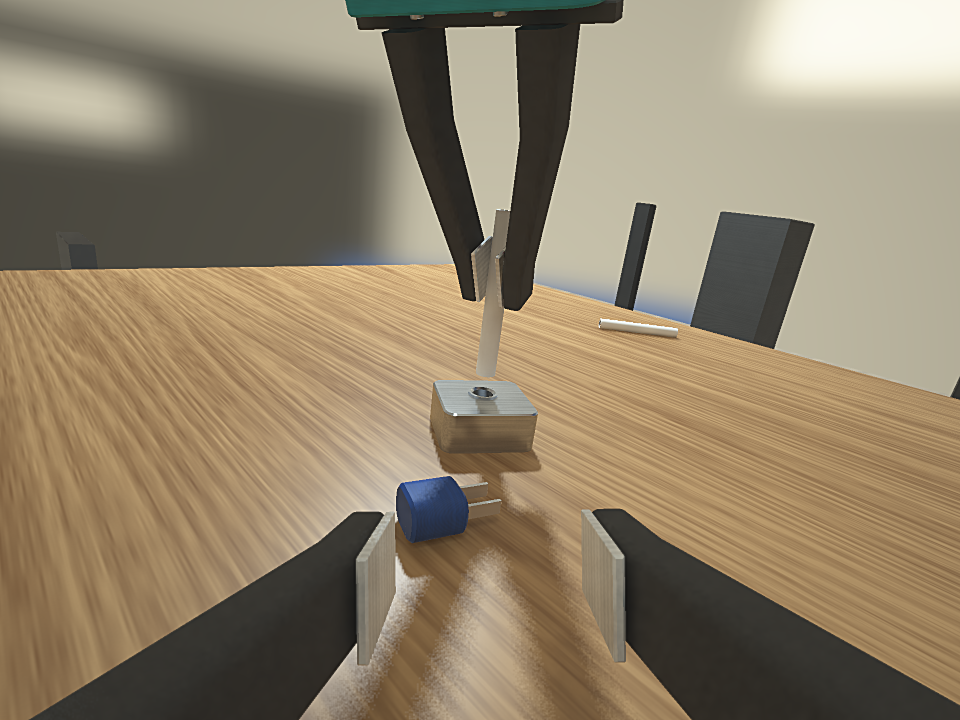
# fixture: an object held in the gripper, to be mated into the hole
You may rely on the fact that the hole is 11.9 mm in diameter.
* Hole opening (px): [483, 391]
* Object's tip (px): [485, 373]
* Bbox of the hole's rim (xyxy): [472, 387, 493, 395]
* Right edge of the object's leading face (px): [495, 374]
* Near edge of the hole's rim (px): [482, 395]
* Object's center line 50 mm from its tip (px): [496, 286]
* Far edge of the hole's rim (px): [483, 387]
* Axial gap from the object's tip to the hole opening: 11.2 mm
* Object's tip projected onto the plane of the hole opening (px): [483, 391]
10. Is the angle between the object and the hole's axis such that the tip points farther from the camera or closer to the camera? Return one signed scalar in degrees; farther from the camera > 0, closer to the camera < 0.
0
